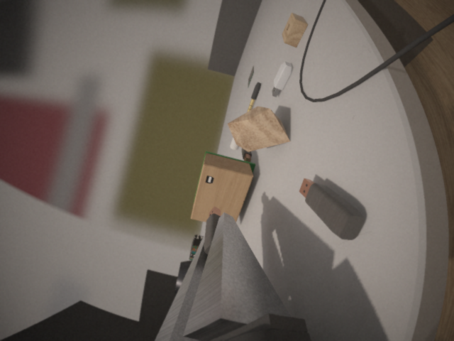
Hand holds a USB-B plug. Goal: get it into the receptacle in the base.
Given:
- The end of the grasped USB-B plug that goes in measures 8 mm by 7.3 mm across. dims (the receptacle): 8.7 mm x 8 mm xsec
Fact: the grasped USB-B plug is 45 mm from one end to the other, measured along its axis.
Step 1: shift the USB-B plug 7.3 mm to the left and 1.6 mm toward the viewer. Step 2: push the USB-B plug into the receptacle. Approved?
Not yet. Twist the USB-B plug 19° anticlockwise, as seen from its rear end. Then make that move, and slide it straight in.
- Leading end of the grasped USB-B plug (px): (215, 211)
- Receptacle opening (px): (209, 179)
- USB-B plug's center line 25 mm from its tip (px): (214, 231)
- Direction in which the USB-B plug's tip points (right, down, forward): [-0.03, -0.40, 0.92]
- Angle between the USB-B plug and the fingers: 2°
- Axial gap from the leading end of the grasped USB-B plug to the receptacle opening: 54.1 mm
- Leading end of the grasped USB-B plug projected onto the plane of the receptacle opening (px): (216, 181)
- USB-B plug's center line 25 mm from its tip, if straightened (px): (214, 231)
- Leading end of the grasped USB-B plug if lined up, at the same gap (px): (206, 209)
